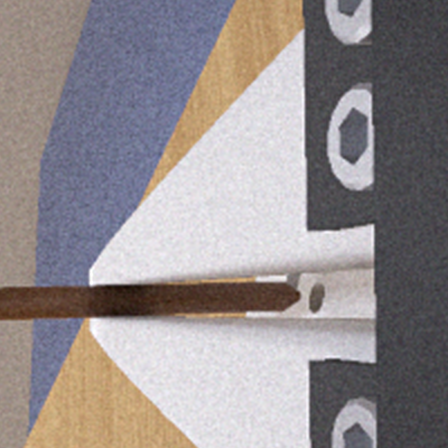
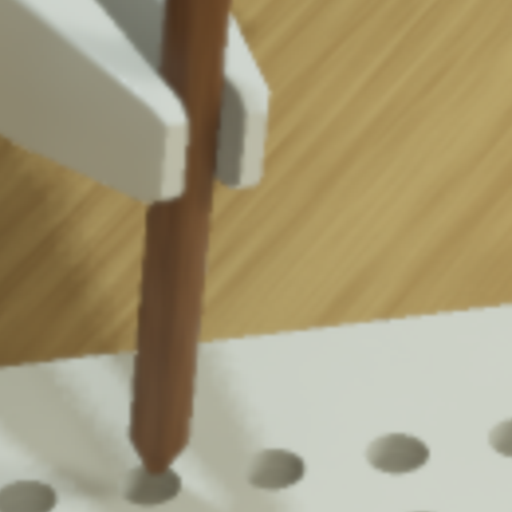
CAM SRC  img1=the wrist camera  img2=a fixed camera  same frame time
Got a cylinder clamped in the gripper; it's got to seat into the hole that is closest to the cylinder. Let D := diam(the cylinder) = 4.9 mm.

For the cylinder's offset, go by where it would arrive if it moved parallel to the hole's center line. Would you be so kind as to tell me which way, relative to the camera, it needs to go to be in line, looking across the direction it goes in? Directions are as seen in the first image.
Toward the camera
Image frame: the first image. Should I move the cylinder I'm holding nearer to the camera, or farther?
I should move it nearer.
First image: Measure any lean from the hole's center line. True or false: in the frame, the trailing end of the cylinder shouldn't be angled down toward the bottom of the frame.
True
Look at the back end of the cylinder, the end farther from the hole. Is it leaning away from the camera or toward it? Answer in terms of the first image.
Toward it
